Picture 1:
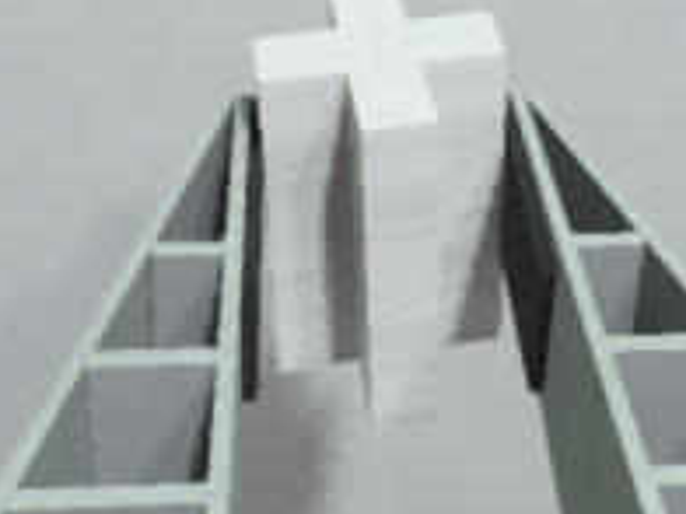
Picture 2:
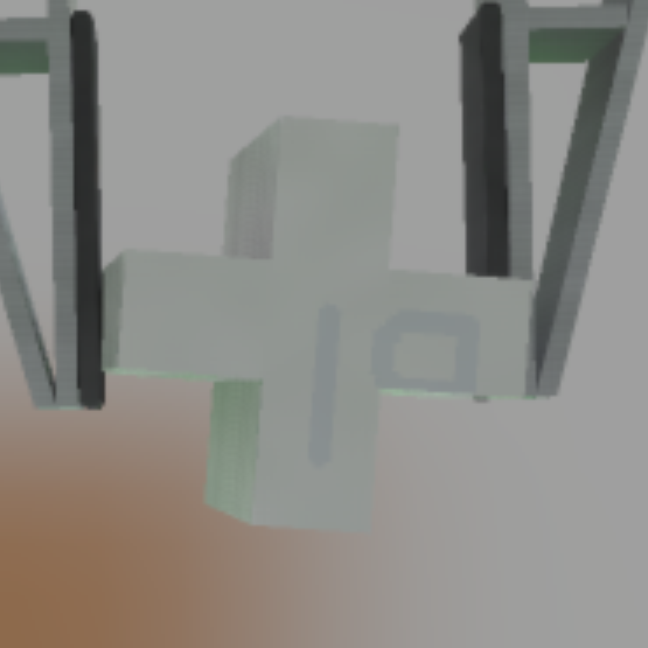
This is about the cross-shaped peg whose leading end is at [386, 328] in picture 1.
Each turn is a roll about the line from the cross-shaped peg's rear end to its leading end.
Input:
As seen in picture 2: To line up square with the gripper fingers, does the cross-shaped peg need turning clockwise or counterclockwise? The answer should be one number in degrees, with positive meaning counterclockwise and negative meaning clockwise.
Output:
5.6
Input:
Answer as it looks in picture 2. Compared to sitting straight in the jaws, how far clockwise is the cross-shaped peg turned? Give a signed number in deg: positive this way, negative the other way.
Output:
5.6
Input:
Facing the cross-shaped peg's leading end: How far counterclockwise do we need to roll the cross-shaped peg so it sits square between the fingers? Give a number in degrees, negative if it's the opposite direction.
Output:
5.6
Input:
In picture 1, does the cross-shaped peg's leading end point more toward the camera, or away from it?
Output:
away
